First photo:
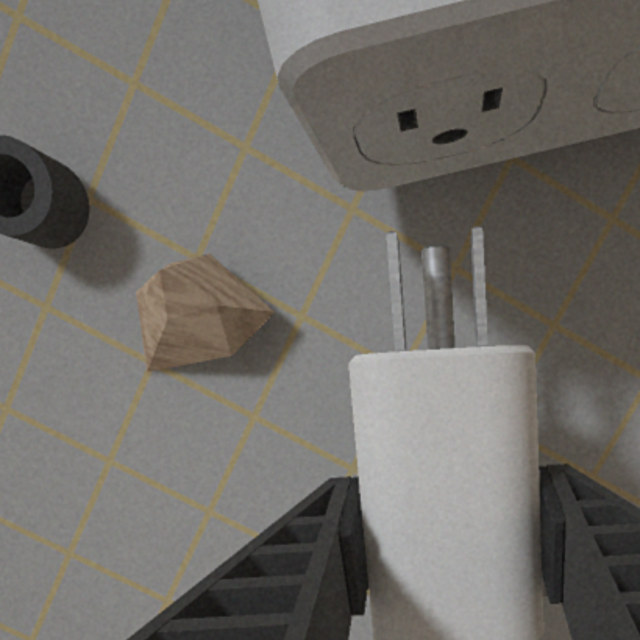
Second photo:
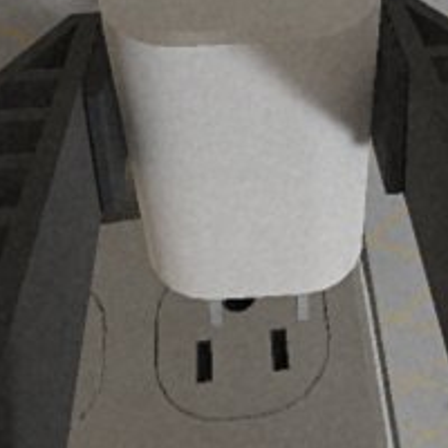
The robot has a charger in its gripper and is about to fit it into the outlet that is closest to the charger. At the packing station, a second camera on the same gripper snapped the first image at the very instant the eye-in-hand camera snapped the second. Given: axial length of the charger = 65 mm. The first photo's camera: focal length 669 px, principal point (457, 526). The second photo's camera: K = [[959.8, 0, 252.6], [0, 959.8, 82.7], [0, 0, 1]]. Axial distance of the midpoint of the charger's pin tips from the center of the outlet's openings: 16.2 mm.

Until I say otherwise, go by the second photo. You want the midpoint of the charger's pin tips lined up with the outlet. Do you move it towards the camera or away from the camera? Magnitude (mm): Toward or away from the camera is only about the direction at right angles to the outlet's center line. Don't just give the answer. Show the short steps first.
The second photo: tip at (257, 276), outlet at (240, 327)
The first photo: tip at (434, 239), outlet at (449, 123)
Let g be the gap along the axis, d the offset away from the second photo's camera, and s the offset to the right in the second photo
s ≈ 5.5 mm
In the second photo it looks 6.0 mm out along the axis: 0.52 g + 0.85 d - 0.03 s = 6.0
In the first photo it looks 14.9 mm out along the axis: 0.95 g + 0.3 d + 0.06 s = 14.9
Solving: g = 16.2 mm, d = -2.6 mm
So: Away, 2.6 mm
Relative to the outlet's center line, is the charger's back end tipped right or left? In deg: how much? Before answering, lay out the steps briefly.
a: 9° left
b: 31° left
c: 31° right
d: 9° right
Tip at (257, 276)
50 mm back along its center line: (243, 43)
If it were straight, that would be at (175, 50)
The difference has a component of 65.4 px right
At about 8.48 px/mm, that's 65.4 / 8.48 = 7.7 mm
Its back end leans asin(7.7 / 50) = 9° that way, so its tip points left
So: d
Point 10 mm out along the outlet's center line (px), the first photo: (463, 191)
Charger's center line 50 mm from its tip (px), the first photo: (453, 544)
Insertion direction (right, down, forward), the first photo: [-0.22, -0.95, -0.21]
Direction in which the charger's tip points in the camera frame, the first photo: [-0.06, -0.98, -0.21]
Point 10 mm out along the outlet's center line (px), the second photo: (227, 296)
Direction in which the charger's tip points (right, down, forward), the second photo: [0.04, 0.69, 0.72]
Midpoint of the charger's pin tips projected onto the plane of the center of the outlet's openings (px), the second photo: (275, 328)
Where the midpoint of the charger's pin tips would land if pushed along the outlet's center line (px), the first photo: (411, 129)
